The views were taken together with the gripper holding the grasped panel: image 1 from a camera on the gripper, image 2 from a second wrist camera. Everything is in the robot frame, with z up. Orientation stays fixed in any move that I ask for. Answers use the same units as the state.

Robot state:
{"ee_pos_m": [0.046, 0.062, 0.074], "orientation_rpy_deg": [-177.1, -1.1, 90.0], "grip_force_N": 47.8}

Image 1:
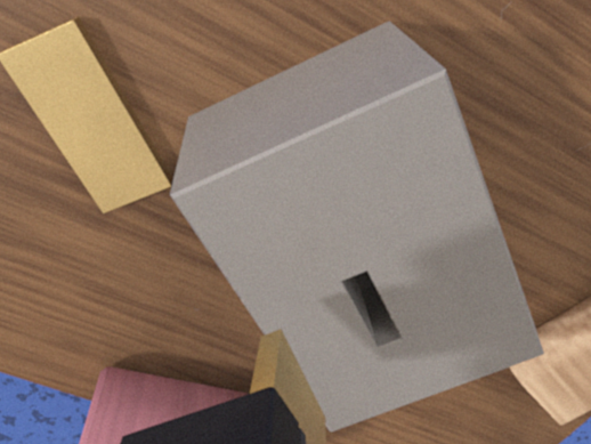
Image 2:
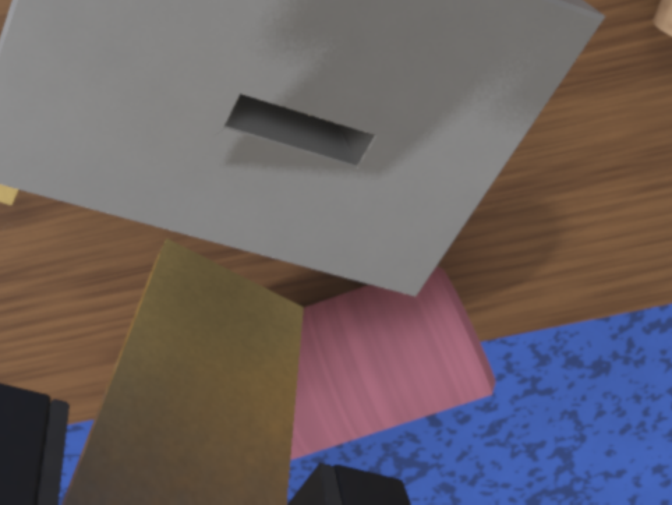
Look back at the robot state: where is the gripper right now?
[0.046, 0.062, 0.074]
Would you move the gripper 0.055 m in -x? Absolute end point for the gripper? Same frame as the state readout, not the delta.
[-0.009, 0.062, 0.074]
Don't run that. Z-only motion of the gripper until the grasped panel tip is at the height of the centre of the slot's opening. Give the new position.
[0.046, 0.062, 0.059]
